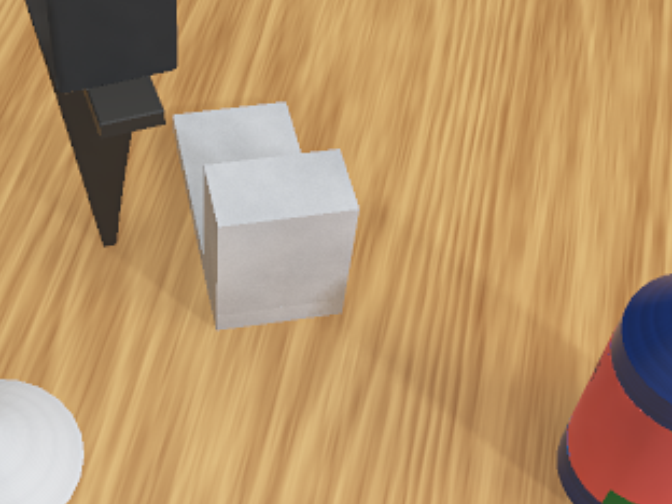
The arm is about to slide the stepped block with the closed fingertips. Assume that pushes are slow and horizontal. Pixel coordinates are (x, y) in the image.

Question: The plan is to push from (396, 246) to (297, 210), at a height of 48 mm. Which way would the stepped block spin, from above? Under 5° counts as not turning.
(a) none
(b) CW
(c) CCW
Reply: b
